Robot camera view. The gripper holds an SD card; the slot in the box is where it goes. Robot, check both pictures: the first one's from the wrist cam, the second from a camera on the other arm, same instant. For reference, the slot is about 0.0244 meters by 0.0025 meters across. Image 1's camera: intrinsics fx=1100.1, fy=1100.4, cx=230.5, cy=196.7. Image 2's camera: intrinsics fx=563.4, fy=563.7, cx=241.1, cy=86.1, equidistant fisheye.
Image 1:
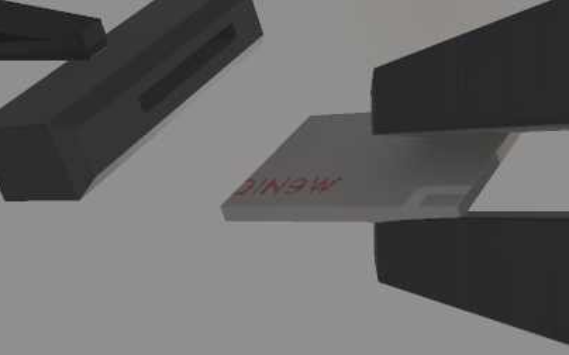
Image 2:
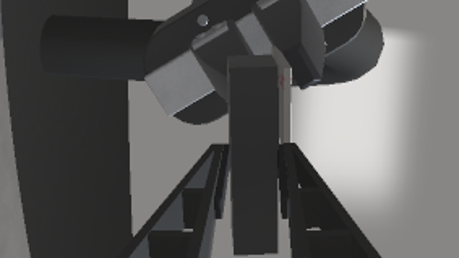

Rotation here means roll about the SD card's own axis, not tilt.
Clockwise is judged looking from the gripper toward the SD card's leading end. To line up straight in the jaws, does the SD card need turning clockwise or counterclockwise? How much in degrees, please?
Clockwise, 30°
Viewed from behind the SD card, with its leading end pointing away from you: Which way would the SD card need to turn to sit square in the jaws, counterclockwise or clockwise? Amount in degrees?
Clockwise, 30°
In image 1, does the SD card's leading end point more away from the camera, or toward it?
Away
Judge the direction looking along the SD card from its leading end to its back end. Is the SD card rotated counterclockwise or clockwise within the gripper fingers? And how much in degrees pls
Clockwise, 30°
